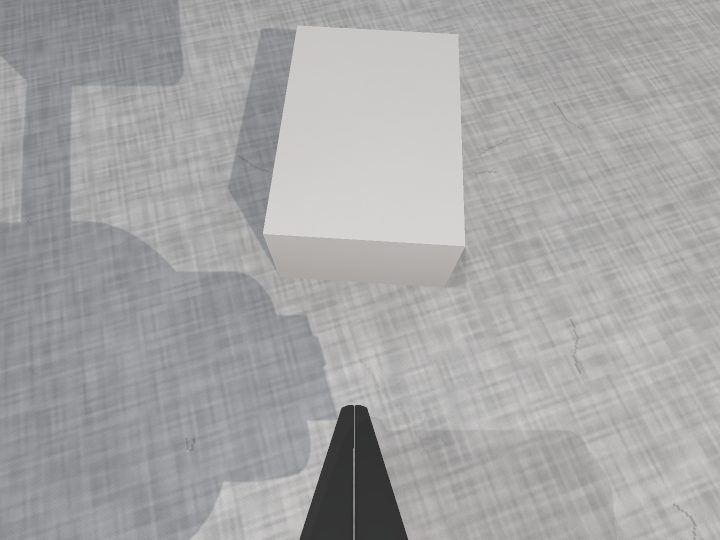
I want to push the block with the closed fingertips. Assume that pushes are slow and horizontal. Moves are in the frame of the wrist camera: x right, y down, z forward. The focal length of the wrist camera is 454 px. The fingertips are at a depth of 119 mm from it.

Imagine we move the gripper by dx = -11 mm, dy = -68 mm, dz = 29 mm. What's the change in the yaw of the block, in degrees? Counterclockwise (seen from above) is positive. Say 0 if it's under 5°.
-16
